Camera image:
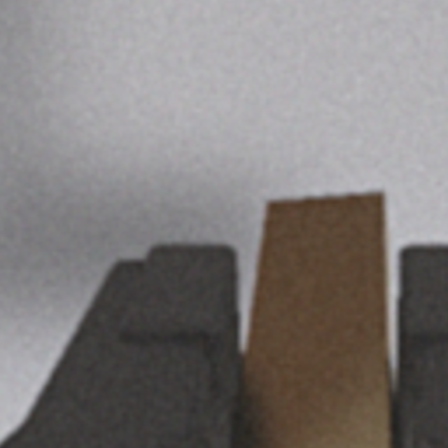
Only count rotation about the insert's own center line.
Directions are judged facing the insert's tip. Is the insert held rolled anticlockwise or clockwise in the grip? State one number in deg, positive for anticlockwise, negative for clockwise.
-5
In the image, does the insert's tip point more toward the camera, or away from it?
away
